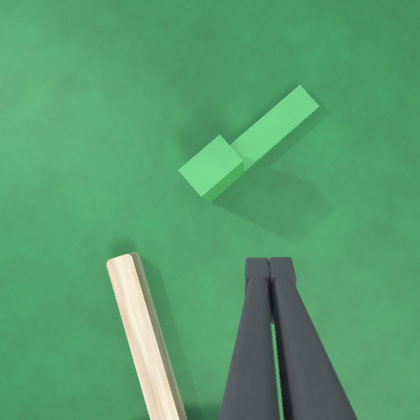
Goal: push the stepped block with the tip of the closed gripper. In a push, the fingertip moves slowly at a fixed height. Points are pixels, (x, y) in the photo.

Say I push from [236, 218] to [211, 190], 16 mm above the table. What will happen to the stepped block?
It slides, and turns clockwise by about 15° (seen from above).
